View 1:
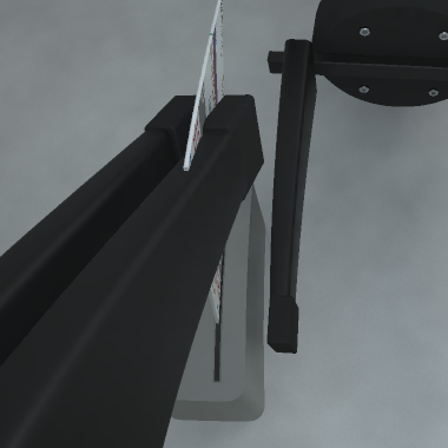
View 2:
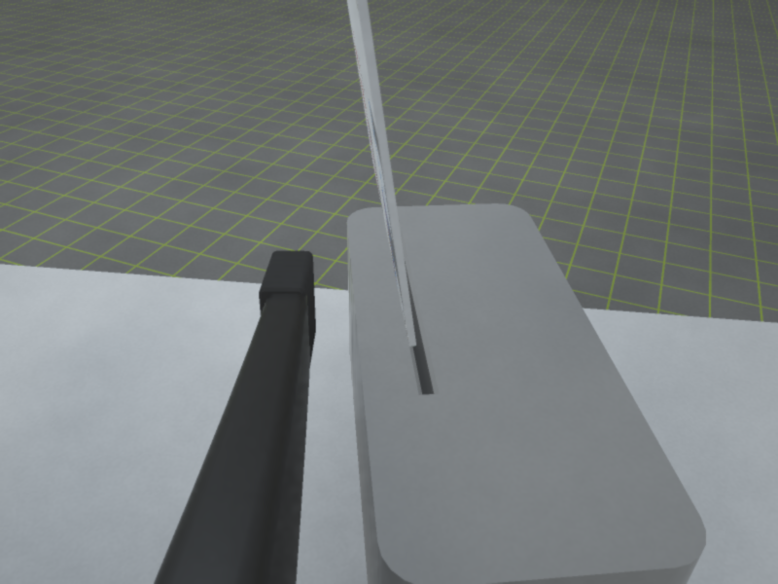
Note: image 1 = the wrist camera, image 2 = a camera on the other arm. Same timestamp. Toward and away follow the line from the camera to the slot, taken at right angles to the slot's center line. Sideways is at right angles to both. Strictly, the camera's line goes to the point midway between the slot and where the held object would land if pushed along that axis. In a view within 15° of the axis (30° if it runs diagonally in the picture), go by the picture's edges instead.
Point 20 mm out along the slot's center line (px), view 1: (204, 284)
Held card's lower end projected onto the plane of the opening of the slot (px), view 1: (233, 273)
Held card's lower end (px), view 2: (390, 236)
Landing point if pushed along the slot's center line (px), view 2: (388, 336)

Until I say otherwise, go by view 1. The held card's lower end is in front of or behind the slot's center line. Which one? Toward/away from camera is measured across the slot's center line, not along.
Behind

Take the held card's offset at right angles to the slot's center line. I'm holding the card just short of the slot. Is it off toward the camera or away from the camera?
It's off away from the camera.
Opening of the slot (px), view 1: (218, 307)
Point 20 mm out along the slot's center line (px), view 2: (411, 198)
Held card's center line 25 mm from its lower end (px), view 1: (216, 210)
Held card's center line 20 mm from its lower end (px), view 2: (371, 115)

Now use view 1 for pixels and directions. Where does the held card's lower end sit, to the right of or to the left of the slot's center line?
Right

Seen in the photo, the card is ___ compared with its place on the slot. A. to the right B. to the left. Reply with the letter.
A
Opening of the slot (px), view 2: (407, 291)

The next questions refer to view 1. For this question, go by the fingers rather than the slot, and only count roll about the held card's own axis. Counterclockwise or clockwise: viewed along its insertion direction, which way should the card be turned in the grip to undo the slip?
It should be turned clockwise in the grip.

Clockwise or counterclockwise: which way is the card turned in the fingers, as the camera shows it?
counterclockwise
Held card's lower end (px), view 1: (221, 248)

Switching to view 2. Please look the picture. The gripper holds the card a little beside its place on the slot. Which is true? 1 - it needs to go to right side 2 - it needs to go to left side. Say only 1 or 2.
1

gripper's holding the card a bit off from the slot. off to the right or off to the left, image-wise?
to the left

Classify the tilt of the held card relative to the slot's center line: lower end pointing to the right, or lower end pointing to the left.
Right

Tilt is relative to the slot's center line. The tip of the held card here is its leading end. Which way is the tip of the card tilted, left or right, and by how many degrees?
Right, 9 degrees
